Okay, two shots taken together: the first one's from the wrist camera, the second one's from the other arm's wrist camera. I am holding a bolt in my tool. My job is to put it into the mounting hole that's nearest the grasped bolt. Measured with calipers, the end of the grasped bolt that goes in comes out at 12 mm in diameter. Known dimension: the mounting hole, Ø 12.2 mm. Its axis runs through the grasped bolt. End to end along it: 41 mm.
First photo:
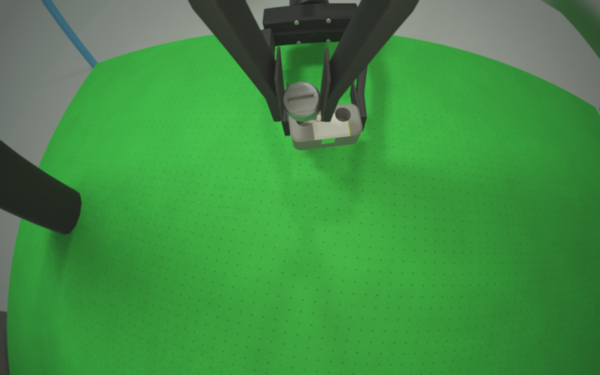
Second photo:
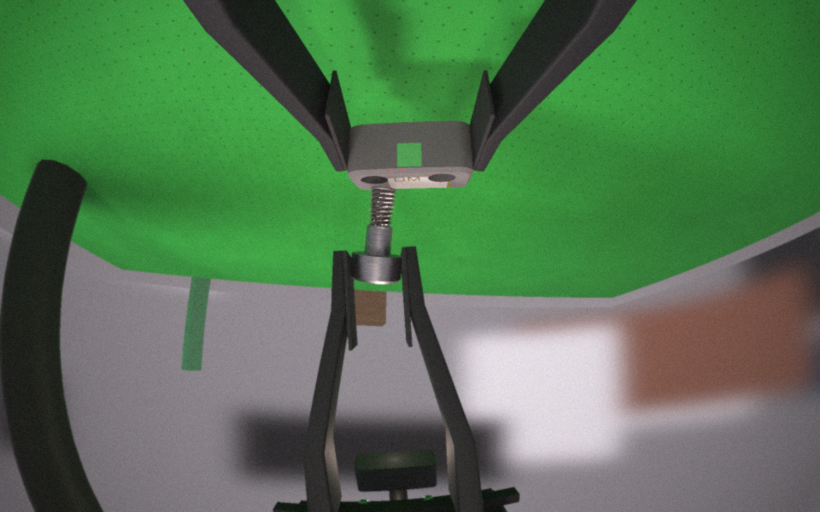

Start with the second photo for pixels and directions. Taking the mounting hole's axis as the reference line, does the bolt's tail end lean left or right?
Left
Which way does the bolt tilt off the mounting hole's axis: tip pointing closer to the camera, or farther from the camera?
Closer
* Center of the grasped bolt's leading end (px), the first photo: [309, 116]
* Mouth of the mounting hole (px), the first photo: [303, 118]
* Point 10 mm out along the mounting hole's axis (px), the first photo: [303, 113]
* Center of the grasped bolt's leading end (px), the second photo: [383, 188]
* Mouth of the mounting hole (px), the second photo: [374, 180]
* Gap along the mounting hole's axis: 3.9 mm
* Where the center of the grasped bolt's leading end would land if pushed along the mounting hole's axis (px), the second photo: [383, 179]
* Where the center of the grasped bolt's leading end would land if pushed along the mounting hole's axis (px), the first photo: [309, 118]
